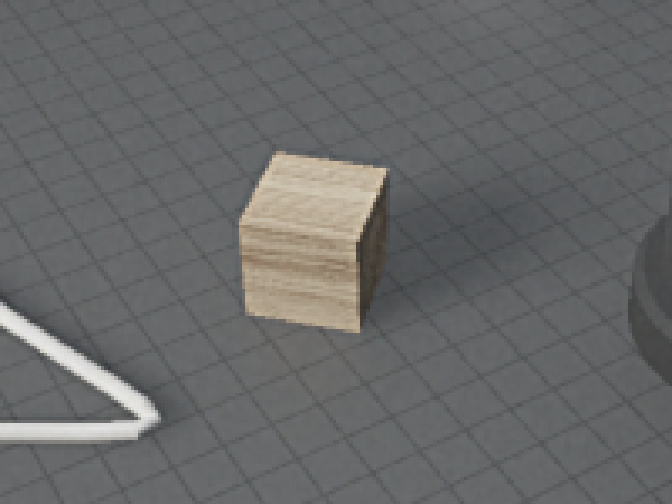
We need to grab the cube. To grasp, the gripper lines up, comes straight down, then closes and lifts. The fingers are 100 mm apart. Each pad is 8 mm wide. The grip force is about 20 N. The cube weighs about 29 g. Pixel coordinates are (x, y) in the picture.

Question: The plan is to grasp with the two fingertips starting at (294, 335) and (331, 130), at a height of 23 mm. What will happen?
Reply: It's held firmly, and lifts cleanly.
